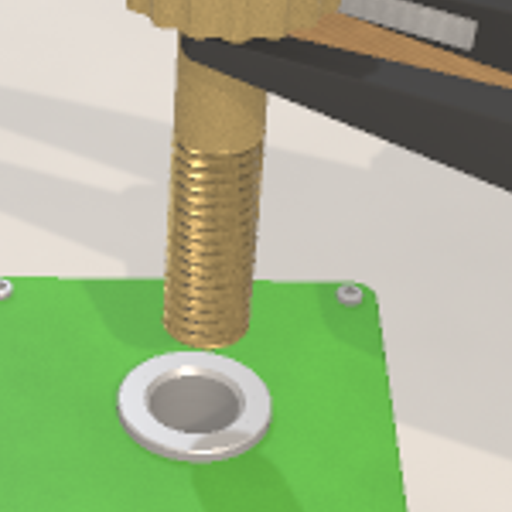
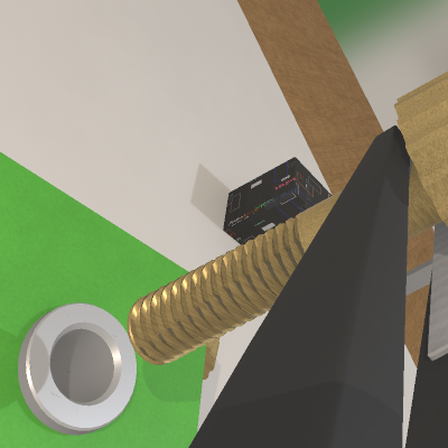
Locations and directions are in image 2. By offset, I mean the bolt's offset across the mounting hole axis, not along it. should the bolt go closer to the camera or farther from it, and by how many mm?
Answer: farther from the camera, 0.9 mm
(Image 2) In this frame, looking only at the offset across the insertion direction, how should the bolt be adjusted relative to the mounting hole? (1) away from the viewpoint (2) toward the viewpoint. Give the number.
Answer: 1
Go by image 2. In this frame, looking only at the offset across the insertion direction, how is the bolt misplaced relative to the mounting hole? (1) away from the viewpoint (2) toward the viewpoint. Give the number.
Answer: 2
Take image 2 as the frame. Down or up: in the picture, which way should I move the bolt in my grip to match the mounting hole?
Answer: up
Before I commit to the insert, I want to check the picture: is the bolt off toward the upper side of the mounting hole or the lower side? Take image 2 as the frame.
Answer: It's off toward the lower side in the picture.
